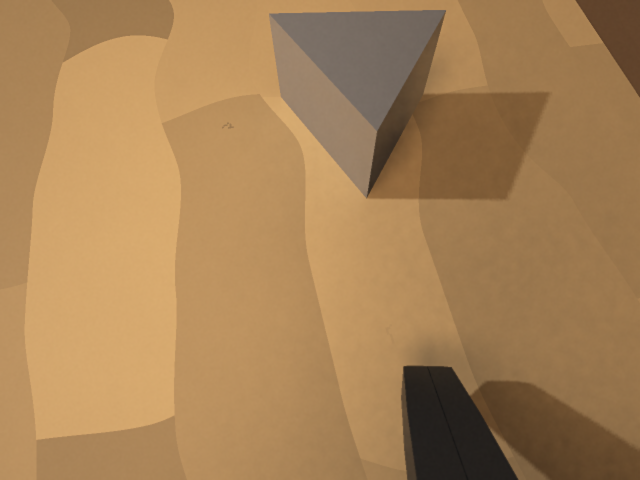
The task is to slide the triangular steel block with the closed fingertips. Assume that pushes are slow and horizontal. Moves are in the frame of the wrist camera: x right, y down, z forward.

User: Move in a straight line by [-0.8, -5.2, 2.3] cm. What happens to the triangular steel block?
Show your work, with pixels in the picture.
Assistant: The push goes from [424, 378] to [372, 150].
In the picture, it goes mostly up.
The center of mass is at [359, 92].
The push's line passes through the center of mass.
Pushing up, through the center of mass, slides it with almost no turn.
Answer: It slides along with almost no turn.
